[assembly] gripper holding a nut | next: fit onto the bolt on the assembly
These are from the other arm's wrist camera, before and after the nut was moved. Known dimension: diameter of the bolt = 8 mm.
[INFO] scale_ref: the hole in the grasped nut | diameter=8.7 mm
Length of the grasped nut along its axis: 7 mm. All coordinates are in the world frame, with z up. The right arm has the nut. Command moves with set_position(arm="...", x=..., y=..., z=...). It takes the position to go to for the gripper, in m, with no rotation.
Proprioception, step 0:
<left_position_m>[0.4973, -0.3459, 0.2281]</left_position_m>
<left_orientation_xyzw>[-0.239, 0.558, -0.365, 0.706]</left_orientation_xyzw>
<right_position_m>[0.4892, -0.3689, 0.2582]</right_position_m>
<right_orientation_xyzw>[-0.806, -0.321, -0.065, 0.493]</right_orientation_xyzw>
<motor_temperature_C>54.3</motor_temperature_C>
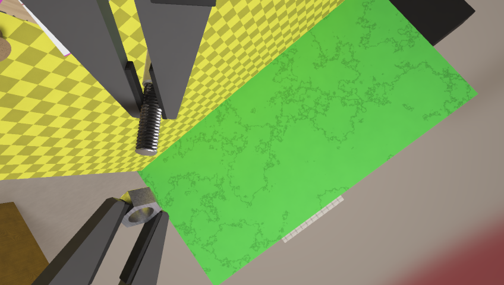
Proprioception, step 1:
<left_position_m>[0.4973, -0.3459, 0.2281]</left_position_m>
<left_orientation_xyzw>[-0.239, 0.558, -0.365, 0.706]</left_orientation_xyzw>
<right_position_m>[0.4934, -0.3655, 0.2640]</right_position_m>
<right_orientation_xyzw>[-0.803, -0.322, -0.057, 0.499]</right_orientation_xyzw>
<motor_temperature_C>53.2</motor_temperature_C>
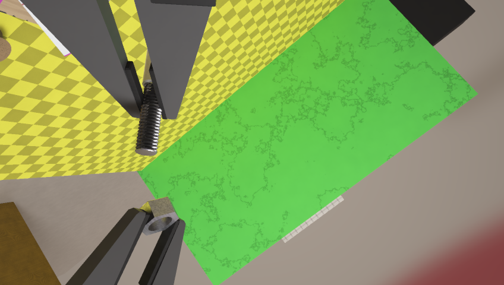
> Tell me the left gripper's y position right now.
-0.3459
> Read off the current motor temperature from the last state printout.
53.2 C
